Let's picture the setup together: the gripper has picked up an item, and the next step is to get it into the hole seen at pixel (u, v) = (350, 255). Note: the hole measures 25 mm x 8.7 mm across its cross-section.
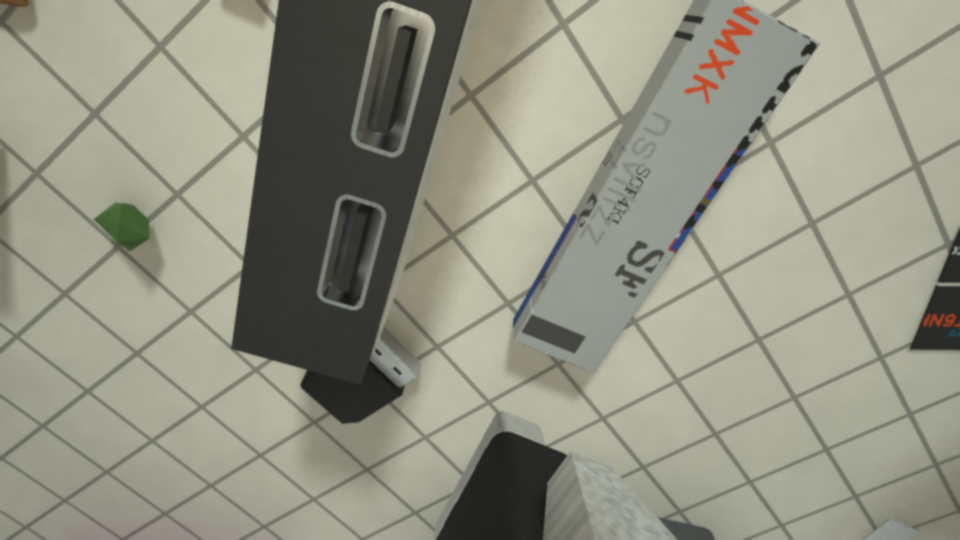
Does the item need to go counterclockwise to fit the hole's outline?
Yes
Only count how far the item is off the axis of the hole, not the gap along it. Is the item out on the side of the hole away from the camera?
Yes
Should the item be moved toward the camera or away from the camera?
toward the camera
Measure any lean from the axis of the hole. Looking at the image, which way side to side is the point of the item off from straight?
Left
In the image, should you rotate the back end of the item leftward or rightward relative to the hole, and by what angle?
Leftward, 3°
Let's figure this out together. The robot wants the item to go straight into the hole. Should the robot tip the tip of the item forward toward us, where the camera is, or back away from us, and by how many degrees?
Forward toward us, 12 degrees.
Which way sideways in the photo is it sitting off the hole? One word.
right
